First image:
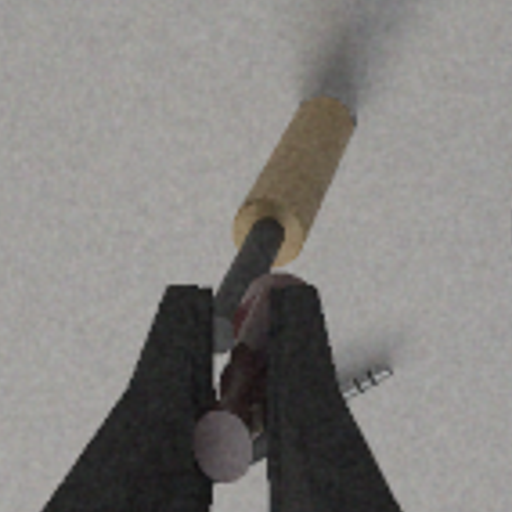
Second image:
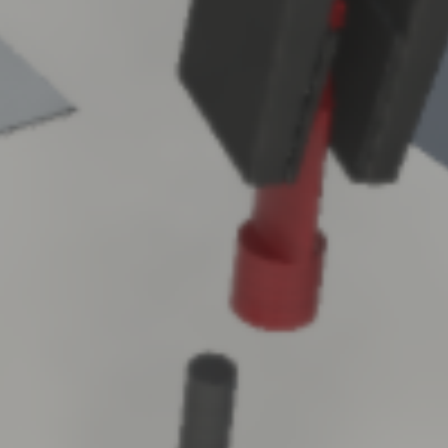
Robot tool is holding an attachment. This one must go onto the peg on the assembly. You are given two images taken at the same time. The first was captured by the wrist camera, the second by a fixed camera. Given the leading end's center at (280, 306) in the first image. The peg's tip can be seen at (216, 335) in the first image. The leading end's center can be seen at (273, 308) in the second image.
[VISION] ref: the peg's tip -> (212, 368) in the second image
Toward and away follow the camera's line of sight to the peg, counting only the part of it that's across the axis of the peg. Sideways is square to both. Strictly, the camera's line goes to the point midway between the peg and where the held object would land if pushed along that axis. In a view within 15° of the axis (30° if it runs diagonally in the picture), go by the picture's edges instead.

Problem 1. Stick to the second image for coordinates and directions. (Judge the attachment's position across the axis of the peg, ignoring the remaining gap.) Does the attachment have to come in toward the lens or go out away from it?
in
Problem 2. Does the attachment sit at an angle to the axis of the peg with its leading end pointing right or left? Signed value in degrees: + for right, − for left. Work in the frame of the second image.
0
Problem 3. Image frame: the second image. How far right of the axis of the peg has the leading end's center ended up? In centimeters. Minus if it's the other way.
0.62
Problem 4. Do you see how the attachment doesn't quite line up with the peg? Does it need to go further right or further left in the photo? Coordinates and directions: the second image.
It needs to go further left.
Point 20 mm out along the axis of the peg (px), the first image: (187, 392)
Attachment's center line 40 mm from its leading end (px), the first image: (235, 417)
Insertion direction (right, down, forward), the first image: [0.15, -0.25, 0.96]
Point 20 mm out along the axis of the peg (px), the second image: (228, 230)
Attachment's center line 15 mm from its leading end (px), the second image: (286, 201)
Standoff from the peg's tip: 0.26 cm
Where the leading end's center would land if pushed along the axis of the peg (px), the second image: (271, 325)
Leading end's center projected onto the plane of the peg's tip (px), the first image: (283, 300)
